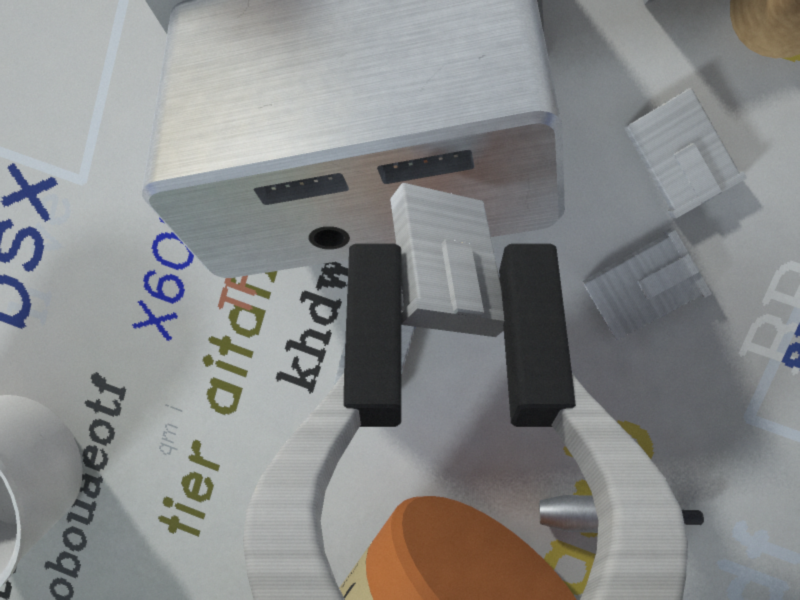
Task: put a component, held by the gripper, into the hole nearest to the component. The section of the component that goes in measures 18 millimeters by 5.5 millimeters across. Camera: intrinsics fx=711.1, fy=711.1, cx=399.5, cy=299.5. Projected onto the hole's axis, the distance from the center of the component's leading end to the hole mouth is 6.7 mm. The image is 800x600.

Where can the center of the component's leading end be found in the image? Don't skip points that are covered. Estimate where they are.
(437, 199)
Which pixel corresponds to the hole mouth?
(426, 167)
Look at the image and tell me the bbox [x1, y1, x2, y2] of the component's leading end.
[389, 181, 484, 216]
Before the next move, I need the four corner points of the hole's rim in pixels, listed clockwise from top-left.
(376, 166), (471, 149), (475, 168), (383, 184)
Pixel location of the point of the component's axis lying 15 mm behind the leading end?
(448, 265)
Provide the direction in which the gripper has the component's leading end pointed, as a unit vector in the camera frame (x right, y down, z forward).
[-0.11, -0.87, 0.48]
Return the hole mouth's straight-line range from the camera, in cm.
14.1 cm
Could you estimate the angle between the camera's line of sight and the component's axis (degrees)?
53.5°
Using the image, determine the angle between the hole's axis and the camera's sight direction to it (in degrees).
51.0°
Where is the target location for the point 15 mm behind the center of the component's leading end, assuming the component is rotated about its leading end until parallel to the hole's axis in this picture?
(443, 266)
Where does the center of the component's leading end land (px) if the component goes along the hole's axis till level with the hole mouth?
(435, 172)
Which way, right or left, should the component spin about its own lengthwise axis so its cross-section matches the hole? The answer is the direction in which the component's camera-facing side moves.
Left
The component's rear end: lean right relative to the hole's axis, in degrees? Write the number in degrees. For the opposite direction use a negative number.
3.8
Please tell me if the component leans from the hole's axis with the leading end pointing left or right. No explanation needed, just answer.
Left
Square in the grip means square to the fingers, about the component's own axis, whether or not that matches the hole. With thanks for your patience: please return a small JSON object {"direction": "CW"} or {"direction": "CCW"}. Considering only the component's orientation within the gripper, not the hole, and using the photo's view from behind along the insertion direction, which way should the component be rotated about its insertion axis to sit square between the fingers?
{"direction": "CCW"}
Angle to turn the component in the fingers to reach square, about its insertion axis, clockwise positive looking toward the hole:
-26.5°
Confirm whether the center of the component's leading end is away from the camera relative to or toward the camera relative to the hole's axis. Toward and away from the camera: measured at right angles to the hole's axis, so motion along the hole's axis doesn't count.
Away
